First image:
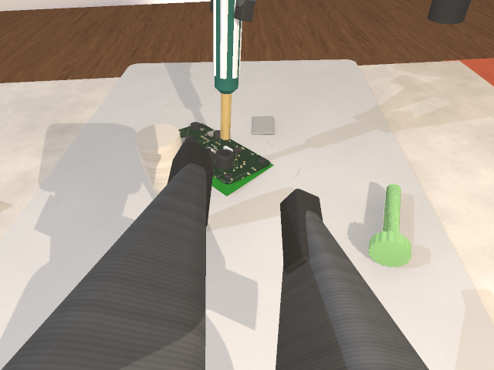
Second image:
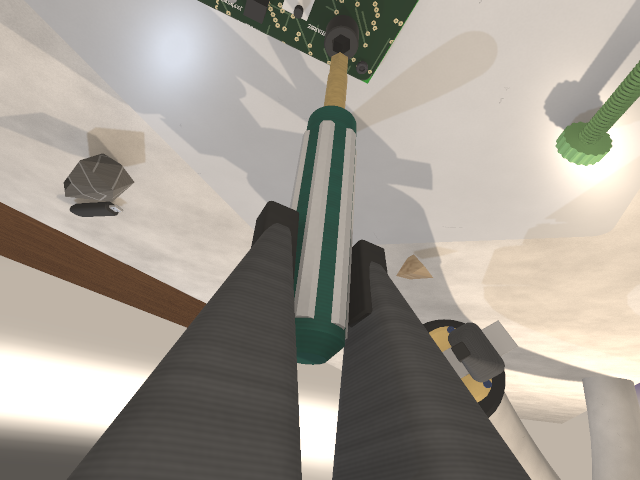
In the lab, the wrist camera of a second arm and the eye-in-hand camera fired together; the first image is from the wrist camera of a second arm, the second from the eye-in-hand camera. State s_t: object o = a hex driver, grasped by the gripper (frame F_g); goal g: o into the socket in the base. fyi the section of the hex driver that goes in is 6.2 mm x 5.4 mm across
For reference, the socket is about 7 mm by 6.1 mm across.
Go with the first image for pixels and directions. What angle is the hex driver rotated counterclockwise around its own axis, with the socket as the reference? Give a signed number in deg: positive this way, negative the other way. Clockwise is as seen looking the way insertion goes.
-6

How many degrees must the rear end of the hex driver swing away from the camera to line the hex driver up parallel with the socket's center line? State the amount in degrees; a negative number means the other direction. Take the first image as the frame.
1

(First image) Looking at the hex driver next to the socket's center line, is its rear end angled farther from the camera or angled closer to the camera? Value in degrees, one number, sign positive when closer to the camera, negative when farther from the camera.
1
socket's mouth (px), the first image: (224, 153)
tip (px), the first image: (225, 138)
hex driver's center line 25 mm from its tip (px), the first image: (226, 100)
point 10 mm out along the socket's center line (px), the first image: (225, 139)
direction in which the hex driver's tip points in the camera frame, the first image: [-0.05, 0.81, 0.59]
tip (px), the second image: (339, 60)
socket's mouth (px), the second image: (341, 44)
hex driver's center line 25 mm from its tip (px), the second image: (334, 108)
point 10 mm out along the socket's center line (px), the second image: (339, 59)
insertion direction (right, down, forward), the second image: [0.08, -0.81, 0.58]
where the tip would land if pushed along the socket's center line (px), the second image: (341, 44)
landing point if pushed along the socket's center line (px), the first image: (224, 153)

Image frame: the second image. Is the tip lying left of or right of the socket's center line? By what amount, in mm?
0.0 mm
